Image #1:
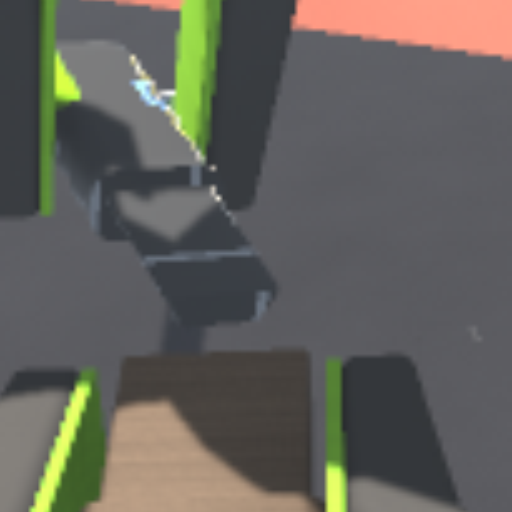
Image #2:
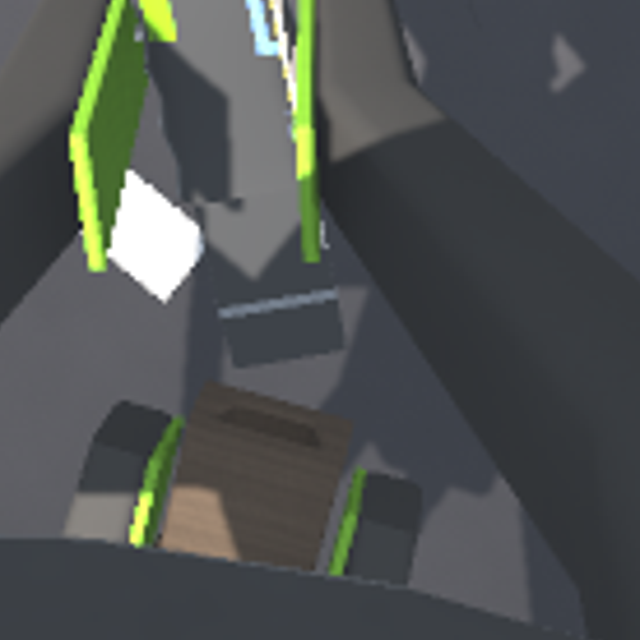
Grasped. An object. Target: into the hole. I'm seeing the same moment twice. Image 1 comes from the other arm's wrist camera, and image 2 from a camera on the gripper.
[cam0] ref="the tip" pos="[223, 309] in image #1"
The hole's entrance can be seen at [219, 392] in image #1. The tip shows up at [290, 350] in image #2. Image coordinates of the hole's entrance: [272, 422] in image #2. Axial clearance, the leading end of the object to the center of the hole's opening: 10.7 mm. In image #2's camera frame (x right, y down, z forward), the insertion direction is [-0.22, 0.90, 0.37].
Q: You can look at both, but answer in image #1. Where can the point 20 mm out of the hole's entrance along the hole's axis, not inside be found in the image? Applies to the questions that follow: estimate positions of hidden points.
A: [228, 280]

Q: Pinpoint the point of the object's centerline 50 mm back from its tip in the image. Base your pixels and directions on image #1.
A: [79, 79]

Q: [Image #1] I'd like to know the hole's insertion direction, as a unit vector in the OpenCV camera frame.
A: [0.01, 0.63, -0.78]

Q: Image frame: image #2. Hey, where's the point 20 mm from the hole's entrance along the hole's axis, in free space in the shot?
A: [312, 263]

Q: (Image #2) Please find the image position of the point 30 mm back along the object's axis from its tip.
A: [232, 88]

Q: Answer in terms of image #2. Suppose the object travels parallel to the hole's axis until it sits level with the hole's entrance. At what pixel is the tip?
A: [269, 434]

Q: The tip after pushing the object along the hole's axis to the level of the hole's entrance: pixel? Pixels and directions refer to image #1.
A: [218, 371]

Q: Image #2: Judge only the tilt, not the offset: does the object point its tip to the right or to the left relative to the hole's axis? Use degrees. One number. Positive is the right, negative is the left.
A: 22.3

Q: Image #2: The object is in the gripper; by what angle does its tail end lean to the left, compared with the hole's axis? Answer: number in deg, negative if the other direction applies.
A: 22.3

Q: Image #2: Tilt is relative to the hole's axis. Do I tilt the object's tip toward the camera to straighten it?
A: Yes.

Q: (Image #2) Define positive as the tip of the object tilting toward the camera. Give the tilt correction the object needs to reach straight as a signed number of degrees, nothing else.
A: 4.0

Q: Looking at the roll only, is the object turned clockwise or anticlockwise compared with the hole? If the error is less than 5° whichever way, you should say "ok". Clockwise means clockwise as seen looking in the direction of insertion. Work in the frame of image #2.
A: anticlockwise

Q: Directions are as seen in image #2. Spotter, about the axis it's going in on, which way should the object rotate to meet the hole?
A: Clockwise

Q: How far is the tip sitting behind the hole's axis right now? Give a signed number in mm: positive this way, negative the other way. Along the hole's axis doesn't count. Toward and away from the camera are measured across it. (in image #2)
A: -2.4

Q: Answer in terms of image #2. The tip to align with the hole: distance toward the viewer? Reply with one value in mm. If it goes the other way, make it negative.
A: -2.4

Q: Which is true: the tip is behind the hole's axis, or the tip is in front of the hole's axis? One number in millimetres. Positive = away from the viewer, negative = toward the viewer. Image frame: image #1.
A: -2.4
